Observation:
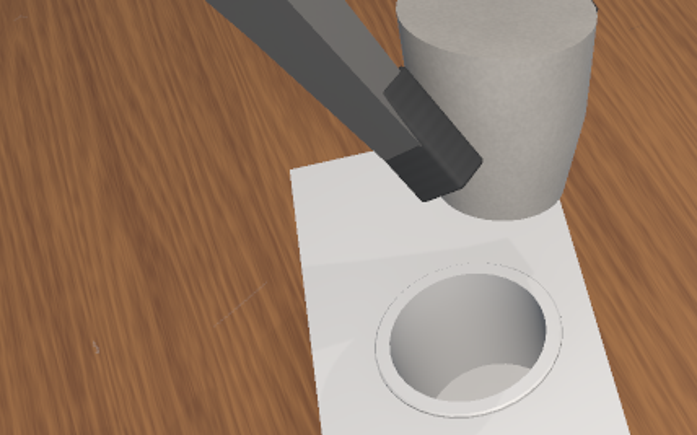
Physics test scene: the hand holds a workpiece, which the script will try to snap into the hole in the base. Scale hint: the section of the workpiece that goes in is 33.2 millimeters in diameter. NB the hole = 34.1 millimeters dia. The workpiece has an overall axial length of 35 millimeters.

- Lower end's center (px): (500, 182)
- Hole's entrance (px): (467, 335)
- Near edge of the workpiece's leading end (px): (514, 220)
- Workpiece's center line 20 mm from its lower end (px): (498, 89)
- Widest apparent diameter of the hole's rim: 158 px
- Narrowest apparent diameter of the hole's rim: 125 px
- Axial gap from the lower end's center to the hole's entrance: 23 mm
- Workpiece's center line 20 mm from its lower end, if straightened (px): (482, 102)
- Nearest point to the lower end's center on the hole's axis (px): (444, 263)
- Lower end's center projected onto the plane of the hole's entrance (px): (517, 259)

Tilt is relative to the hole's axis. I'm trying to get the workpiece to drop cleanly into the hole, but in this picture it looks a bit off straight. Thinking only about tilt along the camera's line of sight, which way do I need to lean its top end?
Toward the camera

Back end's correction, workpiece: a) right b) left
b

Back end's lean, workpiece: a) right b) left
a

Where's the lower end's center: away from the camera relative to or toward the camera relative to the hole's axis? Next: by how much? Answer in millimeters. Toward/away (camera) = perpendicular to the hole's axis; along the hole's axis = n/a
Away, 17 mm

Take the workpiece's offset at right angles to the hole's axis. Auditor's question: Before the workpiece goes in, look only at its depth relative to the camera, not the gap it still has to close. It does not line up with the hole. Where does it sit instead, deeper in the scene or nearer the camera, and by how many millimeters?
Deeper in the scene, 17 mm

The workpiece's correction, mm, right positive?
-15 mm
